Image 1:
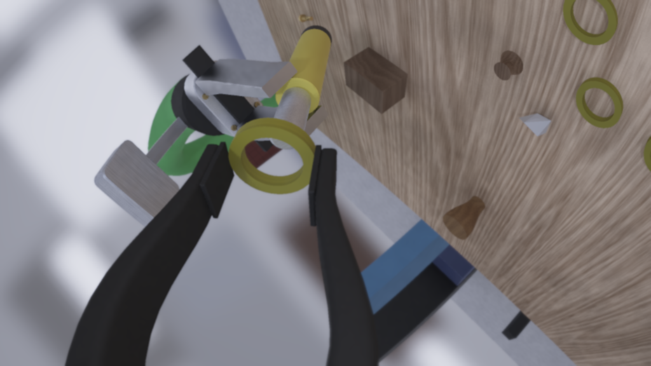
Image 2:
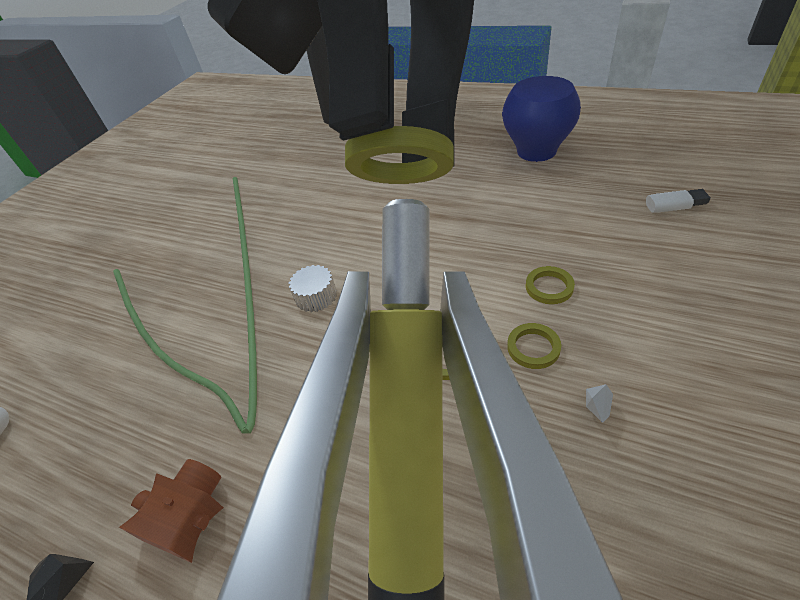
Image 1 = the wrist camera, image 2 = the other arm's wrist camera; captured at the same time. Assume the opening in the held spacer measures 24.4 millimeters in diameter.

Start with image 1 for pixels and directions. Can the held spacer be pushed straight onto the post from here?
Yes. It's lined up and straight, so push it straight on.
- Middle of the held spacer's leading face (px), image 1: (274, 153)
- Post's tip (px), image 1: (284, 139)
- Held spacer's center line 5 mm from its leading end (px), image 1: (271, 162)
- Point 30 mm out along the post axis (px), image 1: (269, 190)
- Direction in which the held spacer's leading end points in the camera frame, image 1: [0.09, -0.71, 0.70]
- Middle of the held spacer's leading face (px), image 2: (399, 167)
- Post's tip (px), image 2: (405, 203)
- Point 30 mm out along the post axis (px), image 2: (405, 111)
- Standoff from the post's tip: 11.4 mm
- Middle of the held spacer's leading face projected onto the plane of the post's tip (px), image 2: (399, 202)
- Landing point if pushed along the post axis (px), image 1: (280, 136)
